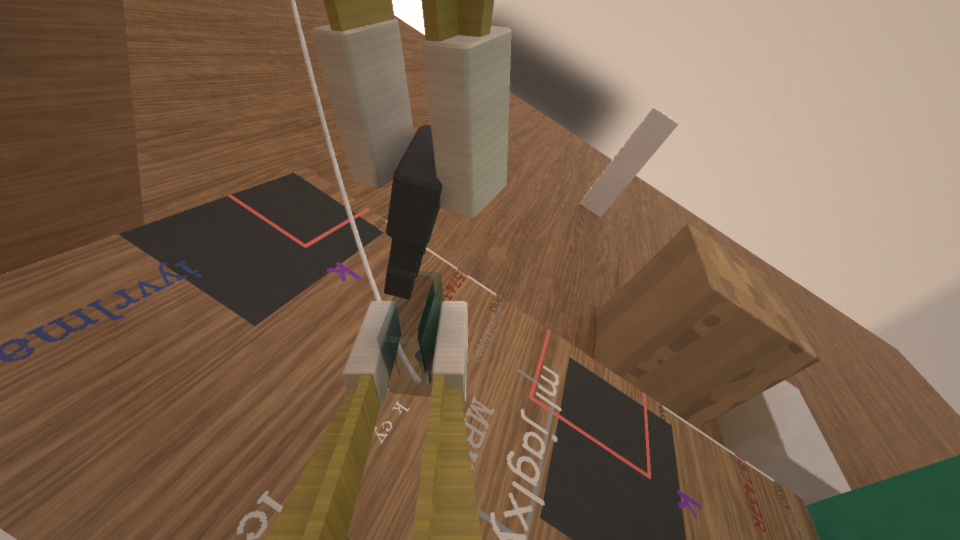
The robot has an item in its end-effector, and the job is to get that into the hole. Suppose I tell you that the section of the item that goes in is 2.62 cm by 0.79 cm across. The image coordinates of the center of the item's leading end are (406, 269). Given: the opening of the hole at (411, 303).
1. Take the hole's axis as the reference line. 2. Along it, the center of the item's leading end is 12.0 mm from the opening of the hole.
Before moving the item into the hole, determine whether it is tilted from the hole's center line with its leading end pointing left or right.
Left

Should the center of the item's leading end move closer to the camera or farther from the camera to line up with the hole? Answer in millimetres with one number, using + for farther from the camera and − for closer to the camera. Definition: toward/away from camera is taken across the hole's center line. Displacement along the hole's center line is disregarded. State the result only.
-3.5

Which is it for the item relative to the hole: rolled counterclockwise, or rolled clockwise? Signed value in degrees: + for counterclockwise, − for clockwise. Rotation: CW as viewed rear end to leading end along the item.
1

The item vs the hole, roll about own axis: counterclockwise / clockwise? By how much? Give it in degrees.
Counterclockwise, 1 deg

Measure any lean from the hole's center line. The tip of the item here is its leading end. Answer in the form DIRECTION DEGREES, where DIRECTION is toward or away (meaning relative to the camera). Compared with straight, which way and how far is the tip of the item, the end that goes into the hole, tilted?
away 6

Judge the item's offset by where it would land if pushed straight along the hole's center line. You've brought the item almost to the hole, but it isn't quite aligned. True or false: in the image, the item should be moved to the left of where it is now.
True

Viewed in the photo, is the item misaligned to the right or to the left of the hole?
Right

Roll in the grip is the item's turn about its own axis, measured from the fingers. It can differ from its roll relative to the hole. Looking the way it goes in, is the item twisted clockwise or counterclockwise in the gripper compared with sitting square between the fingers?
It's twisted counterclockwise in the gripper.

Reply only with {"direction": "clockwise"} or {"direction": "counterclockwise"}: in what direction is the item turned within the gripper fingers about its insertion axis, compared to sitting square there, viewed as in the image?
{"direction": "counterclockwise"}
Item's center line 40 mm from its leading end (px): (428, 157)
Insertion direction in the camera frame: [0.02, 0.74, 0.67]
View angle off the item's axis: 45 deg
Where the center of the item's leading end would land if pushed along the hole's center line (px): (411, 296)
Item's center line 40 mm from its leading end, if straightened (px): (381, 149)
